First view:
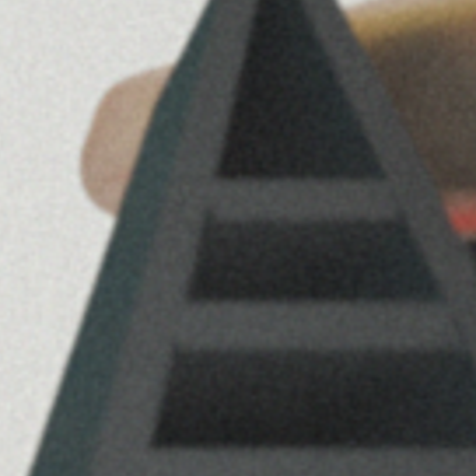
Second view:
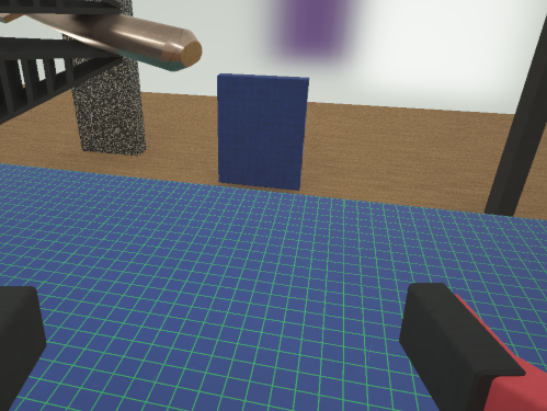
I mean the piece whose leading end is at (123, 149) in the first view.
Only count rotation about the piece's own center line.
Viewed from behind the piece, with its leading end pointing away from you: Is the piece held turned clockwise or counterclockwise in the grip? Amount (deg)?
clockwise, 20°
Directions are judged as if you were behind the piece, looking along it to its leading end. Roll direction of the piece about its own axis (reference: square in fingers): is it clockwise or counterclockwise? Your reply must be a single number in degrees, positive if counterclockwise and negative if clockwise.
-20
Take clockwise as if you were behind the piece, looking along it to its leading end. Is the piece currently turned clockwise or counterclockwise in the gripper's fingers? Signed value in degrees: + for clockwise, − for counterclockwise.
20
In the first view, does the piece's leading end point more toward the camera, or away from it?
away
